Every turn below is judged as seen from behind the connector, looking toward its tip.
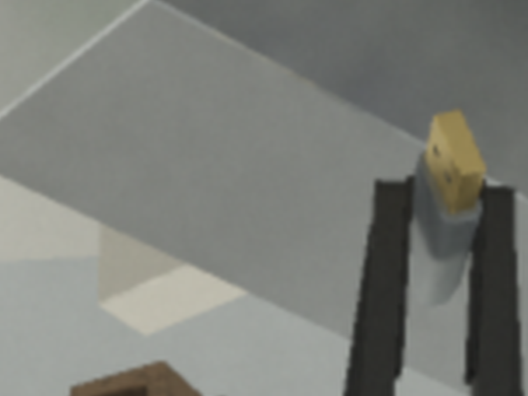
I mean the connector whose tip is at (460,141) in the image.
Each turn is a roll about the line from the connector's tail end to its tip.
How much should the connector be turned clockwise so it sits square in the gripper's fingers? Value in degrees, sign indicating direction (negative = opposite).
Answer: -22

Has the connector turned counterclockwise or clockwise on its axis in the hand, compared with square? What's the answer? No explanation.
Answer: Clockwise
